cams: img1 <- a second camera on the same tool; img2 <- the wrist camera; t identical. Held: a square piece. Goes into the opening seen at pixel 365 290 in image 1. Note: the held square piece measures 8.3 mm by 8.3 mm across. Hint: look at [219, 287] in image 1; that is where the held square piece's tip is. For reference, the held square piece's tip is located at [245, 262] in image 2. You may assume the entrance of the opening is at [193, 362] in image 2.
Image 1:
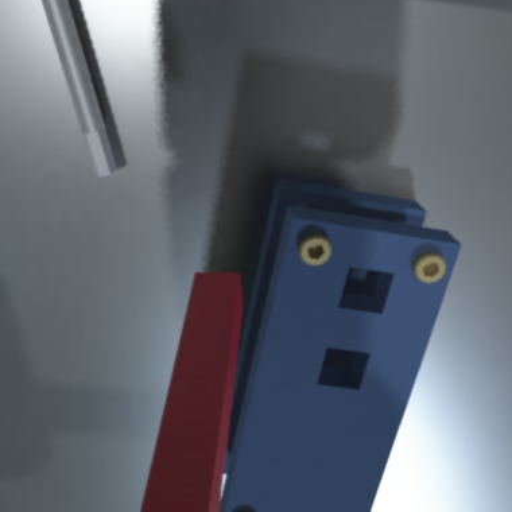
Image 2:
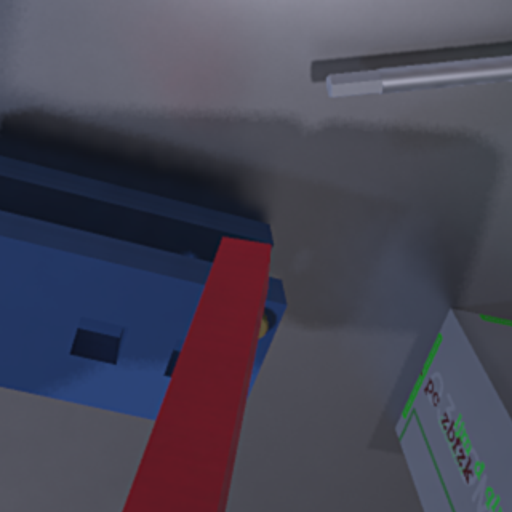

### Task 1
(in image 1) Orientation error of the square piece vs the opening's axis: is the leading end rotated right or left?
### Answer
Right

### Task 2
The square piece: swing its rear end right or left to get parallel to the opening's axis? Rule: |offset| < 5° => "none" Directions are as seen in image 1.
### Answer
Right

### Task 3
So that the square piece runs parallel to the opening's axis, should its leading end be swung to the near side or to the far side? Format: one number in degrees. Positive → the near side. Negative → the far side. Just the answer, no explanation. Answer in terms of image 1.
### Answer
-11.2

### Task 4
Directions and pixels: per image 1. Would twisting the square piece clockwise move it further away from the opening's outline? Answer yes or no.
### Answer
No

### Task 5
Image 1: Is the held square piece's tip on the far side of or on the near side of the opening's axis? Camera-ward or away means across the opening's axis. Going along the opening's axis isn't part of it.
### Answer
Near side

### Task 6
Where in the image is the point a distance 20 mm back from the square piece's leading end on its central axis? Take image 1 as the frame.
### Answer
[205, 373]

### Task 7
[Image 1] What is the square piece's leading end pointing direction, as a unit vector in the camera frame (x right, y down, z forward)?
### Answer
[0.12, -0.54, 0.84]

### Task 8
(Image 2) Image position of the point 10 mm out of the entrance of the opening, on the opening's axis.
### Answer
[194, 406]

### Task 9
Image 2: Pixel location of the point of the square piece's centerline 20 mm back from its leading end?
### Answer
[227, 329]

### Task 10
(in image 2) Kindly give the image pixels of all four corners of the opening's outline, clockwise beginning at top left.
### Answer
[177, 338], [223, 349], [209, 386], [163, 375]

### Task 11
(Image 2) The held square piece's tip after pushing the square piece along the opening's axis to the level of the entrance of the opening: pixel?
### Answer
[241, 235]

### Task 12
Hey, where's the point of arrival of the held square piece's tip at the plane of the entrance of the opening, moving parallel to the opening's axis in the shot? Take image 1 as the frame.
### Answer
[218, 269]

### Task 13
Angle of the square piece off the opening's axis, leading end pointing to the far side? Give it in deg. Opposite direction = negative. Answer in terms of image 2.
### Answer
+10.8
